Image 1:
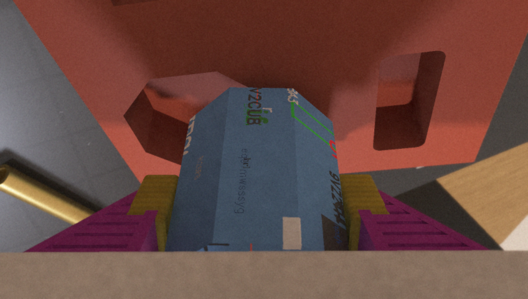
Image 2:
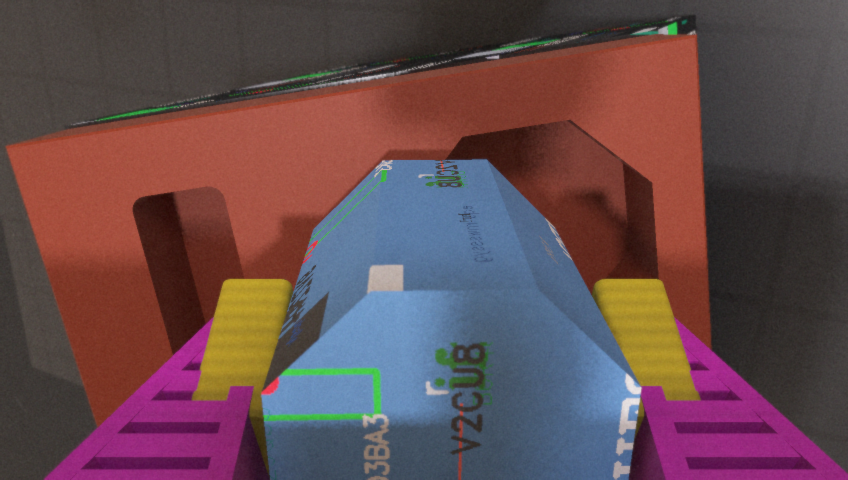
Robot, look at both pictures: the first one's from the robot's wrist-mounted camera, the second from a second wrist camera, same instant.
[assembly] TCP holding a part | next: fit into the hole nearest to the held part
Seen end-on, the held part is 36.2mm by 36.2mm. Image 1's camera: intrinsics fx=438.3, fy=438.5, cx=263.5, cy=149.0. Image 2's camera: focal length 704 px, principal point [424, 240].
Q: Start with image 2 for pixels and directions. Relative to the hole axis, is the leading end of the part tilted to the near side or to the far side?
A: near side
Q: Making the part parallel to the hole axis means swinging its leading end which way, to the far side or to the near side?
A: far side
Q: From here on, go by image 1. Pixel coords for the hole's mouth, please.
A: [204, 127]
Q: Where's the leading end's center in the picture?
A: [261, 141]
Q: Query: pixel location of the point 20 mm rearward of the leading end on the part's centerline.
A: [259, 202]
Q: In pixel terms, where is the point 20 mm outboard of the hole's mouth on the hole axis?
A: [198, 189]
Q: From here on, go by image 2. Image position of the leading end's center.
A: [434, 273]
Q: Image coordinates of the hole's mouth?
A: [530, 251]
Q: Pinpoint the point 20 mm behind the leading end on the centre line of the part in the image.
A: [440, 340]
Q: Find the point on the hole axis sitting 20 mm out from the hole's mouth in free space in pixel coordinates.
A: [552, 296]
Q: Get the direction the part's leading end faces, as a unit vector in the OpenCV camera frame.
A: [-0.03, -0.38, 0.92]
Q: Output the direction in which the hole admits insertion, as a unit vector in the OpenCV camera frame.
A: [0.00, -0.28, 0.96]
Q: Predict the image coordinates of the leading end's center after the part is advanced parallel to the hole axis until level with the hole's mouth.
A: [433, 261]
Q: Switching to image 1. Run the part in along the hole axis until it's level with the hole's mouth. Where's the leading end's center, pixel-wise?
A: [260, 123]
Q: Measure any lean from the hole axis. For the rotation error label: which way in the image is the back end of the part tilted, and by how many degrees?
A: Left, 2°
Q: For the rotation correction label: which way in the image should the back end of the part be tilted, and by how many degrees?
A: Right, 2°
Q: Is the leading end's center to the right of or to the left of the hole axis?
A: right
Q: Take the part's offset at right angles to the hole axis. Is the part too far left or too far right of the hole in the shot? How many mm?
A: Right, 15.5 mm
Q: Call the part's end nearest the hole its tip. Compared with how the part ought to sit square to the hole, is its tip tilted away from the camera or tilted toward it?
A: Away from the camera
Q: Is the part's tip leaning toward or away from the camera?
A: It's leaning away from the camera.
